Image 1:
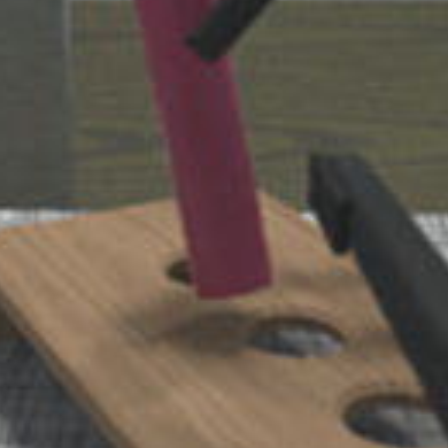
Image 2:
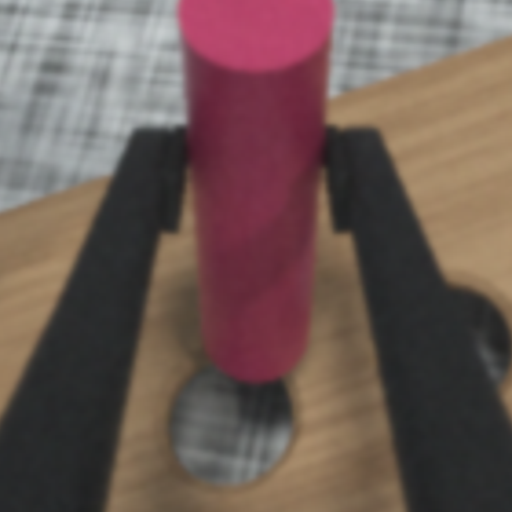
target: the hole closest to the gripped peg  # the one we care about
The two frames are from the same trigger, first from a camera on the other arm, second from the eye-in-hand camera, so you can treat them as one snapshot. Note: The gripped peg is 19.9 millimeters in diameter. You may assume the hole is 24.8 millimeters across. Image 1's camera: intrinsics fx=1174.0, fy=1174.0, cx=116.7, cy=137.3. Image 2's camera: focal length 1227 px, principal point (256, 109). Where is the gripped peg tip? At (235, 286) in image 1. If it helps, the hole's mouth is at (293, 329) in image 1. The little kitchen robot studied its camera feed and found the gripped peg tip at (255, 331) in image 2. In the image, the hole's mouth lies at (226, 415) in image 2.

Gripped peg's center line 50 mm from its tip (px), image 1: (194, 87)
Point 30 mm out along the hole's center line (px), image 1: (297, 214)
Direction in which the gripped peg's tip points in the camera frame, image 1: [0.21, 0.97, 0.12]
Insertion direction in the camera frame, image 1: [0.01, 0.96, 0.29]
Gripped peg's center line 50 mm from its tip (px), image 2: (255, 182)
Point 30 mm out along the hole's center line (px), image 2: (187, 374)
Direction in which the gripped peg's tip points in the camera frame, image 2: [0.00, 0.60, 0.80]
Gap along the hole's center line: 9 mm
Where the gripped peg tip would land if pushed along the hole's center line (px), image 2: (265, 345)
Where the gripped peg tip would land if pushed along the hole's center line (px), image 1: (234, 320)
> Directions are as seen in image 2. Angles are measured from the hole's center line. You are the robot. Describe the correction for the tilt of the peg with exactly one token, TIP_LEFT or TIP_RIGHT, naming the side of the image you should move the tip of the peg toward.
TIP_RIGHT
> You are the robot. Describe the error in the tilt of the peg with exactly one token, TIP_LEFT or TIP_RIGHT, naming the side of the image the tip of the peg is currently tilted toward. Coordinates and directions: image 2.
TIP_LEFT
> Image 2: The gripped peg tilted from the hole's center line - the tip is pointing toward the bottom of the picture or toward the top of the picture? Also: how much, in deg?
Down, 10°
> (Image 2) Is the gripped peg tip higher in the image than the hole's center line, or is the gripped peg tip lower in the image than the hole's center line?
Higher
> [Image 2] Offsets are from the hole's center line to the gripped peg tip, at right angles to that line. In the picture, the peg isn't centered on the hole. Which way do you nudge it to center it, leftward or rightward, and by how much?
Leftward, 7 mm
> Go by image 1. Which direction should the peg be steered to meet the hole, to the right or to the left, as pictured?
It should be steered to the right.
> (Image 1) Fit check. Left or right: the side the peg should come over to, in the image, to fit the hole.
Right
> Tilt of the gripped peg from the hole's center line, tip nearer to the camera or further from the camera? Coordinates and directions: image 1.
Nearer
